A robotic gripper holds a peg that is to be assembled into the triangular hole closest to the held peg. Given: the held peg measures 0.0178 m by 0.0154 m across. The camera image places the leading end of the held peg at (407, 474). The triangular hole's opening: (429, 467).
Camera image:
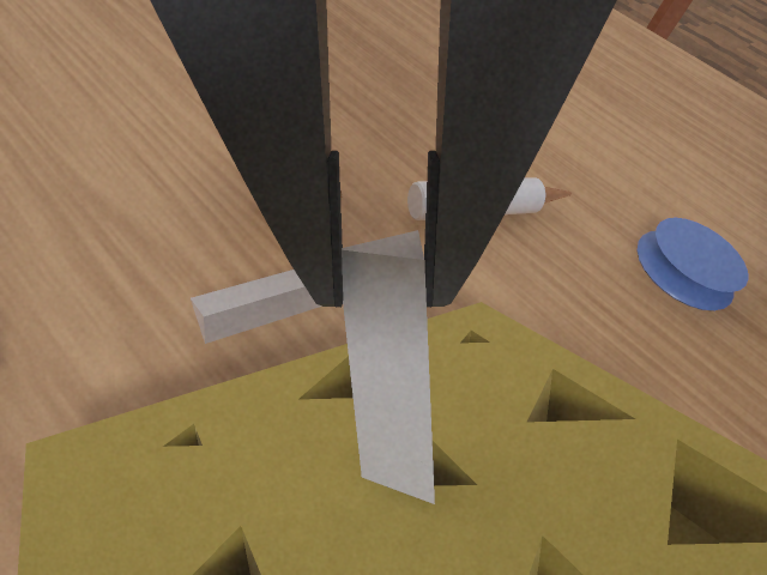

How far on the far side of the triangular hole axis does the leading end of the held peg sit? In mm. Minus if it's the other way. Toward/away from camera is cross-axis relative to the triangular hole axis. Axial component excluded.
-3.1

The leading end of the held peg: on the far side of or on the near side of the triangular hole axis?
near side

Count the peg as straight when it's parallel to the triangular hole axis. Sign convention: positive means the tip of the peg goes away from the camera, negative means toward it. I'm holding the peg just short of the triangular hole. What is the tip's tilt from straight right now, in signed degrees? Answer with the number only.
-2

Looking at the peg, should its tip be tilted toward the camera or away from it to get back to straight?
away

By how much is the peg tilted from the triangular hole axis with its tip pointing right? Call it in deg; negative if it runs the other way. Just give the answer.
2

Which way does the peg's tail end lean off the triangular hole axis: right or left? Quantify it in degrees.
2° left
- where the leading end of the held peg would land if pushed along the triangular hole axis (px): (408, 476)

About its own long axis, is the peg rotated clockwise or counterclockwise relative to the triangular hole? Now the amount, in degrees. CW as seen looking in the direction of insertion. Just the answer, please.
30° clockwise

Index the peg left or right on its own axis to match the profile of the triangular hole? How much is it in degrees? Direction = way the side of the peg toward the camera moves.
30° right
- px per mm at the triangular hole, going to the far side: 3.2
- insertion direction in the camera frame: [0.03, 0.91, 0.41]
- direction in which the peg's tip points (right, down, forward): [0.07, 0.92, 0.38]

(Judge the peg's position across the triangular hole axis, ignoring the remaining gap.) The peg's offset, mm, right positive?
-4.9 mm

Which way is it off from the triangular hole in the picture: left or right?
Left

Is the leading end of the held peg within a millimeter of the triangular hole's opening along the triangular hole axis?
yes
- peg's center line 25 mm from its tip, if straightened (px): (406, 379)
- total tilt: 3°
